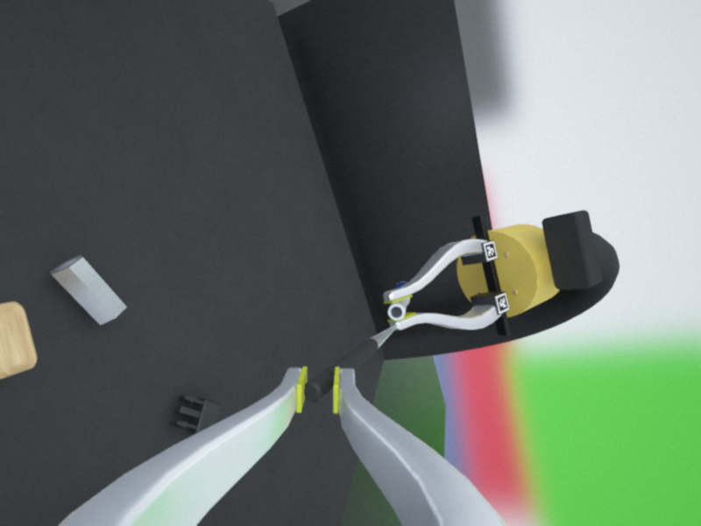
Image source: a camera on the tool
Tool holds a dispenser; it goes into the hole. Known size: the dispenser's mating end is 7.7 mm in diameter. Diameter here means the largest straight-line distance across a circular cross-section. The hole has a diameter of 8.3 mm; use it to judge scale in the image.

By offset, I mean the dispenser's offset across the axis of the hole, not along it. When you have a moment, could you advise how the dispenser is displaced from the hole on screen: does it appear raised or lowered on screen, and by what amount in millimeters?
Lowered, 8.9 mm

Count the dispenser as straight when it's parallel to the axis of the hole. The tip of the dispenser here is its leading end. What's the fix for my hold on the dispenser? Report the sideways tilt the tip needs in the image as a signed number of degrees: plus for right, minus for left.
-13°
